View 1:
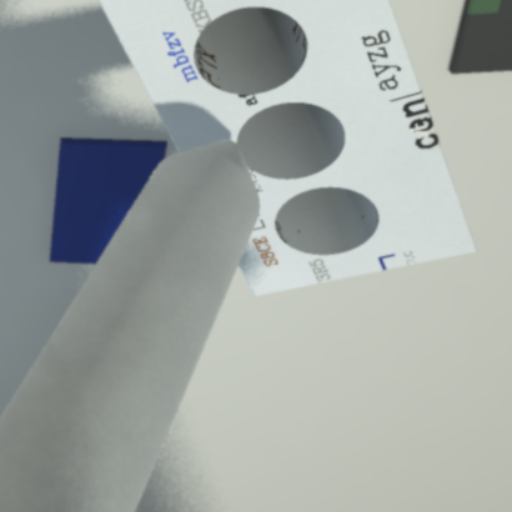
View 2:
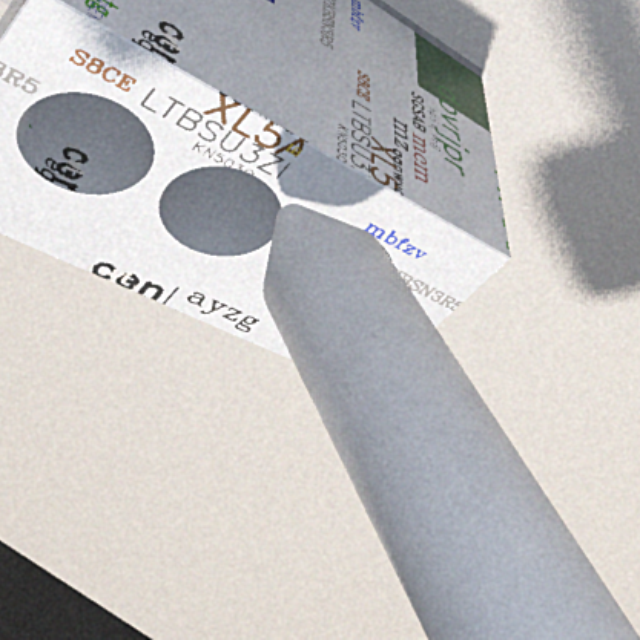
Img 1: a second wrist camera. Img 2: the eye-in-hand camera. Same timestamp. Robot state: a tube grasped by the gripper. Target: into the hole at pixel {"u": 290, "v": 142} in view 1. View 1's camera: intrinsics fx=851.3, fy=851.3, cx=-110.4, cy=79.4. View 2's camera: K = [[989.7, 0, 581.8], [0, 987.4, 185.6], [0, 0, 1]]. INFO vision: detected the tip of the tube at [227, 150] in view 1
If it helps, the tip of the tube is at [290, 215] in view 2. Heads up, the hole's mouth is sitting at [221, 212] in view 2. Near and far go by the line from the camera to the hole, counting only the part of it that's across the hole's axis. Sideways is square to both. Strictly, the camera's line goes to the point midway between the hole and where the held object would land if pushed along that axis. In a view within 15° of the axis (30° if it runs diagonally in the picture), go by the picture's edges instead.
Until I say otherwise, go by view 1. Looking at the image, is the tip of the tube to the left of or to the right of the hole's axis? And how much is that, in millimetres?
10.0 mm left

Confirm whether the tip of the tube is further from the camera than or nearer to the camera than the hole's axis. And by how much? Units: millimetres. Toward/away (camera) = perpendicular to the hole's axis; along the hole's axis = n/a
4.6 mm nearer

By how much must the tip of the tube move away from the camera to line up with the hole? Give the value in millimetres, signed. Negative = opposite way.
+4.6

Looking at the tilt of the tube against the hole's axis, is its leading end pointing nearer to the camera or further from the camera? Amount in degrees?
13° further

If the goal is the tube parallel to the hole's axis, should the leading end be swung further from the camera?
no

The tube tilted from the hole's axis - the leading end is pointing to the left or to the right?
right

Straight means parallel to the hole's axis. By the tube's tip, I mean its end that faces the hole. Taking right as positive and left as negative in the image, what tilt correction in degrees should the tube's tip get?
-17°

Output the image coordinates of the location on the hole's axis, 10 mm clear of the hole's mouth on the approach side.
[299, 180]

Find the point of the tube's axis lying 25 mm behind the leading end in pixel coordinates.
[185, 231]

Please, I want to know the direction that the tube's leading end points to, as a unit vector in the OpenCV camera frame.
[0.54, -0.43, 0.72]

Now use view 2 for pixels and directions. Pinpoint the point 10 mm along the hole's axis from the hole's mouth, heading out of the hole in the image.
[213, 258]

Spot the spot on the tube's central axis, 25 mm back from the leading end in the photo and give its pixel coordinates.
[352, 323]

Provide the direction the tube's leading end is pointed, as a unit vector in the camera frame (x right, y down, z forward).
[-0.51, -0.53, 0.68]

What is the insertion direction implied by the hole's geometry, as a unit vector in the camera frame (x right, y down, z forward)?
[-0.16, -0.61, 0.77]

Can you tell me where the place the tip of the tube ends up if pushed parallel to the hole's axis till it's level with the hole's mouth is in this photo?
[293, 193]

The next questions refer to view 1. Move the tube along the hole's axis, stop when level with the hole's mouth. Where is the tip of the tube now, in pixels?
[224, 131]
